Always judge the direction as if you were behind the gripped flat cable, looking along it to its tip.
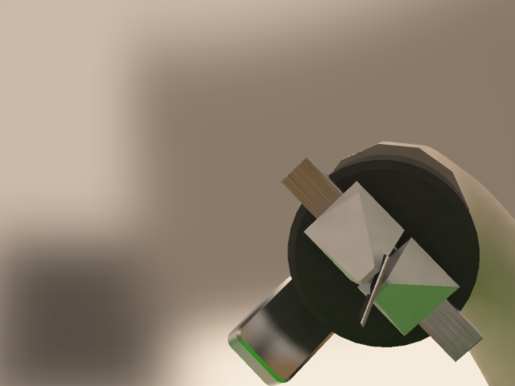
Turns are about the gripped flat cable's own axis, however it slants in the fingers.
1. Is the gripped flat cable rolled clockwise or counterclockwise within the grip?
clockwise

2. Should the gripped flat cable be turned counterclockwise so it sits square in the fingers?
yes
